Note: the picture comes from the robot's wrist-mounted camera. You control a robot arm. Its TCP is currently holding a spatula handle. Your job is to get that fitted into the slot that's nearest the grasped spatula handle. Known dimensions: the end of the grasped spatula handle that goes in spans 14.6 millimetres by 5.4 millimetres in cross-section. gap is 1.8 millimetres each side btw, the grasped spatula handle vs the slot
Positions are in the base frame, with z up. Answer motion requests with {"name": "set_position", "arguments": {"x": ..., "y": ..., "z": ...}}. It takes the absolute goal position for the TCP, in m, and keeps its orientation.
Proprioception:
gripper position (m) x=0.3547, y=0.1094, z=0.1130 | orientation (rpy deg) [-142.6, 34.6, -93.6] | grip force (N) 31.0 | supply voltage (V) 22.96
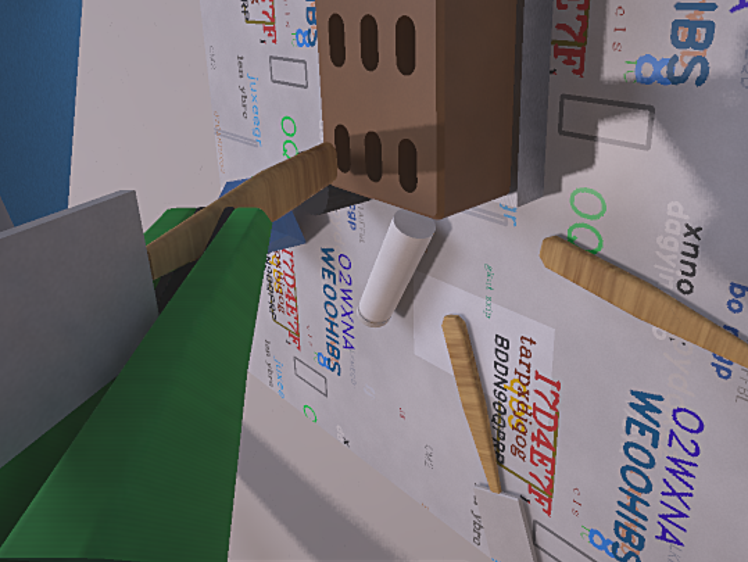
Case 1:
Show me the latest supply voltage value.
22.96 V
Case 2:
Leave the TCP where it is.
{"name": "set_position", "arguments": {"x": 0.3547, "y": 0.1094, "z": 0.1130}}
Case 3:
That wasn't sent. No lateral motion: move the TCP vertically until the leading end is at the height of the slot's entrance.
{"name": "set_position", "arguments": {"x": 0.3547, "y": 0.1094, "z": 0.1088}}
